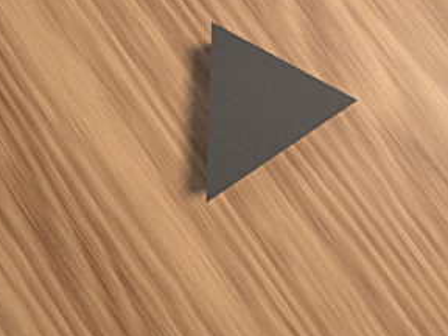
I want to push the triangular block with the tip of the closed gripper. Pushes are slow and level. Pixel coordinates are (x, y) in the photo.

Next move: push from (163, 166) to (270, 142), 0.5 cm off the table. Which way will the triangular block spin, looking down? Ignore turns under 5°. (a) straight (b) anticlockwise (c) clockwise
b

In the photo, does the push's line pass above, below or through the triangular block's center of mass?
Below it

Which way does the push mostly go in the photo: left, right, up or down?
right
